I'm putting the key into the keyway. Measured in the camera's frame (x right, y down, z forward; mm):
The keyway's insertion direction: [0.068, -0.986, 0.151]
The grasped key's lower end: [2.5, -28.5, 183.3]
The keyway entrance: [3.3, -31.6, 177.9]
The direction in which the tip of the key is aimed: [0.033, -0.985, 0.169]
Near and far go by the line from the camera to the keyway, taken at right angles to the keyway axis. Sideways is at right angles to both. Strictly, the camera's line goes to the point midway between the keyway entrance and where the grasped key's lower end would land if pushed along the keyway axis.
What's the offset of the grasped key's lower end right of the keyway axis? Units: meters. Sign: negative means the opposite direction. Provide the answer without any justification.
-0.001
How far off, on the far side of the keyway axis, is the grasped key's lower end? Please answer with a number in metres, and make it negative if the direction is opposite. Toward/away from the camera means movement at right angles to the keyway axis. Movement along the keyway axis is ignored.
0.006
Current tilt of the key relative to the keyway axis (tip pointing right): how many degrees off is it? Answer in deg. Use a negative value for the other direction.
-2.0
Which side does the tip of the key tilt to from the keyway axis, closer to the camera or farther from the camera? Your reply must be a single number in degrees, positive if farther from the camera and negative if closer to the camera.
1.0
